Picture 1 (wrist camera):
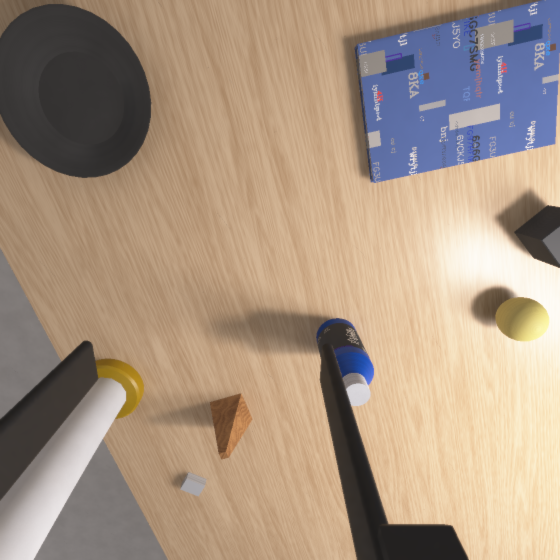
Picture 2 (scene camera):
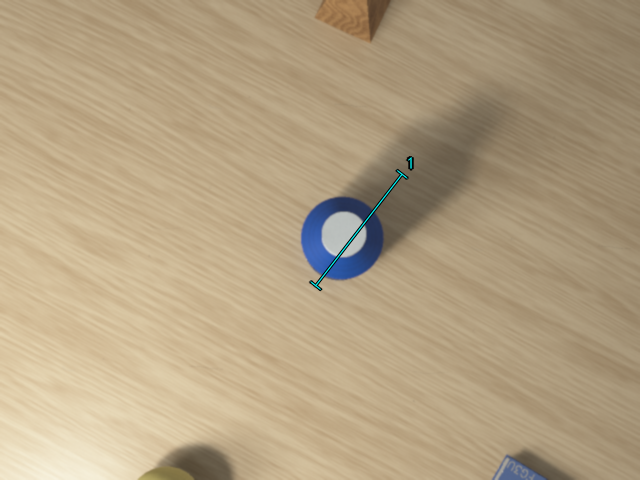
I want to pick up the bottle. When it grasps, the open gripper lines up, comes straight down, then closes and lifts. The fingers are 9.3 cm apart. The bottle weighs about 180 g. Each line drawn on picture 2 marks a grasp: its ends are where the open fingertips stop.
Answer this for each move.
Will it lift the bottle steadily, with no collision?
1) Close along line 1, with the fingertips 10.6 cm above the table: Yes
